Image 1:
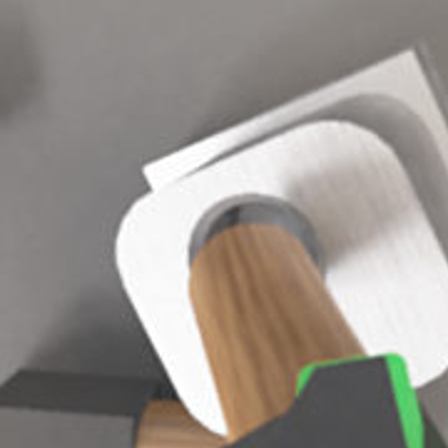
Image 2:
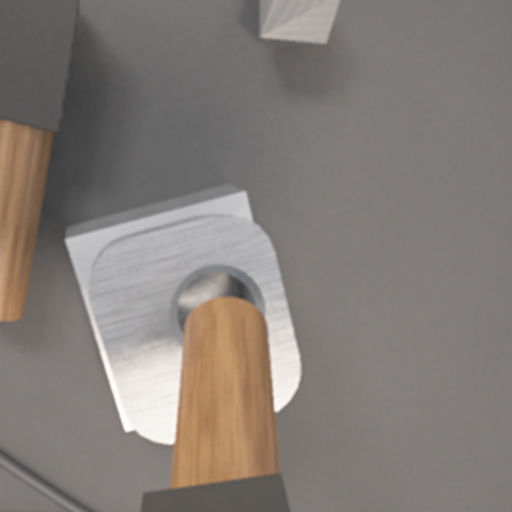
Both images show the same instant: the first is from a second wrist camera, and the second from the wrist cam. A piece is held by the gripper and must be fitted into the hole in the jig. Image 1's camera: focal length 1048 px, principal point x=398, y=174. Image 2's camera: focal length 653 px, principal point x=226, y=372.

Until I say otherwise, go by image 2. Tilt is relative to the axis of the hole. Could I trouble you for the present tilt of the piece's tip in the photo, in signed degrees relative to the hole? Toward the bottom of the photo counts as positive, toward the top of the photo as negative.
-26°

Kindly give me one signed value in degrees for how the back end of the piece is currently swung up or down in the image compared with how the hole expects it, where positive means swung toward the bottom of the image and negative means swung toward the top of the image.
+26°

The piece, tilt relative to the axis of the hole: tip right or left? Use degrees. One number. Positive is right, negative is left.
9

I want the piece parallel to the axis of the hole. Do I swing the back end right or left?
right

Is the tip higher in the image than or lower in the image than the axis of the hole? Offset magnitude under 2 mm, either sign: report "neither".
lower

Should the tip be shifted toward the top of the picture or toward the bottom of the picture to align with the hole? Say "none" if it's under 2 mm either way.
up

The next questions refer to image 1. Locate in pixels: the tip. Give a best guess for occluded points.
x=250, y=283

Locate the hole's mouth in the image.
x=255, y=262

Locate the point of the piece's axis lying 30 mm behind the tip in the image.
x=292, y=378

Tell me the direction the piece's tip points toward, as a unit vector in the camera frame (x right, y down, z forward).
[-0.30, -0.29, 0.91]

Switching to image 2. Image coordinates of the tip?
x=226, y=332

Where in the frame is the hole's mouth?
x=218, y=313

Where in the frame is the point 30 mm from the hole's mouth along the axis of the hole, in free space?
x=243, y=336

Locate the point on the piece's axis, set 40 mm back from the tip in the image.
x=226, y=467

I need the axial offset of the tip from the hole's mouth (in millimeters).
10.9 mm

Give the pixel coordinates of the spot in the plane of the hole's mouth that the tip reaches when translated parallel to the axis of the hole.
x=218, y=325

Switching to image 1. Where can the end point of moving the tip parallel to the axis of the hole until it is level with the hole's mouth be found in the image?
x=271, y=261

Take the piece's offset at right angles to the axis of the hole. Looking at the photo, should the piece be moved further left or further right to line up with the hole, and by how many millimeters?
Further left, 2.6 mm

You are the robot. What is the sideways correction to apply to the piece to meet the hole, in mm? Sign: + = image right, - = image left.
-2.6 mm

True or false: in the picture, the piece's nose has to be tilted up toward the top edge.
False

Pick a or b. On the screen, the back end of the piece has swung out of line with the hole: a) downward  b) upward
a
